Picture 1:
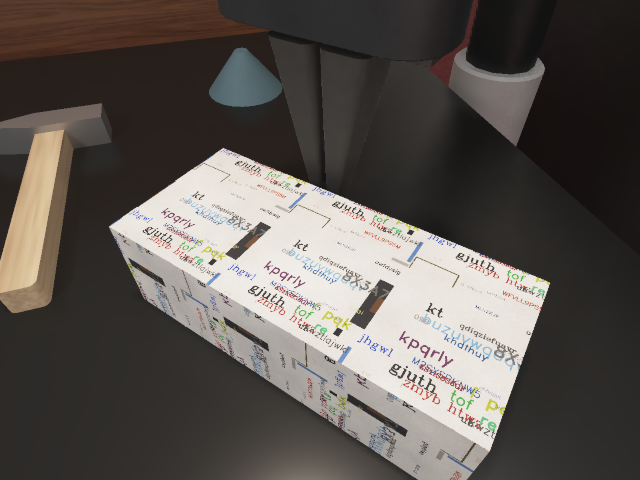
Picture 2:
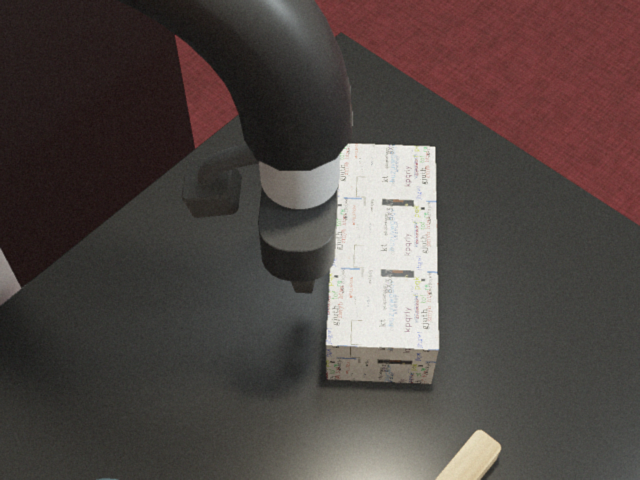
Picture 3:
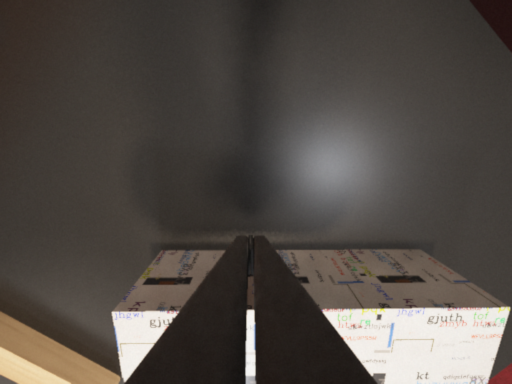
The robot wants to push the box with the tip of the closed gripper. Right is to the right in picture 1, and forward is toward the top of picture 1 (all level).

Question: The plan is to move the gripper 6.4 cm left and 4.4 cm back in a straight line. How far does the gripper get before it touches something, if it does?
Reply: About 1.2 cm
